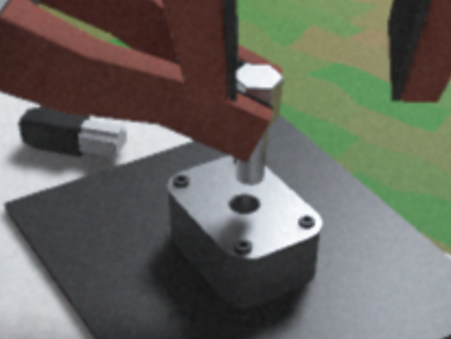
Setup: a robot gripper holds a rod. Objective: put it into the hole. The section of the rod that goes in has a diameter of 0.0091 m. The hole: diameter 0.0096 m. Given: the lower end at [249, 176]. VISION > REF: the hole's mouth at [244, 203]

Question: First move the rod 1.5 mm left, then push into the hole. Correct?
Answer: Not yet. Tilt the rod's top 3° left, pivoting on its lower end. Then make that move, and slide it straight in.

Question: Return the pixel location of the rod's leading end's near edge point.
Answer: [249, 185]

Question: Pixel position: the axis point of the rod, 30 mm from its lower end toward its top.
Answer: [256, 90]

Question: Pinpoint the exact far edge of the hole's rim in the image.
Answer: [244, 194]

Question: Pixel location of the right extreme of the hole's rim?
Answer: [259, 204]

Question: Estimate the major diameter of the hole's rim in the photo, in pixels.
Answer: 30 px

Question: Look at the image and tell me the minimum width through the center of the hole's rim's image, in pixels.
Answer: 18 px

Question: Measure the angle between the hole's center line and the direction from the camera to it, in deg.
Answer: 53°

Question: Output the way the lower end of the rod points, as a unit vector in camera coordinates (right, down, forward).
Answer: [-0.07, 0.68, 0.73]

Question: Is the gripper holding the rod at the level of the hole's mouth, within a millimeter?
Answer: no

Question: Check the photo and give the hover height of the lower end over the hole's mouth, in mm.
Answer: 10.5 mm

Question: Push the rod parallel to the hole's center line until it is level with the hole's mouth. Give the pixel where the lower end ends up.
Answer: [249, 203]

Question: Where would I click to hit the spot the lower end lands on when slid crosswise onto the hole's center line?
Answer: [245, 176]

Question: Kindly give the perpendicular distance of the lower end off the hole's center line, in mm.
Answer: 1.5 mm
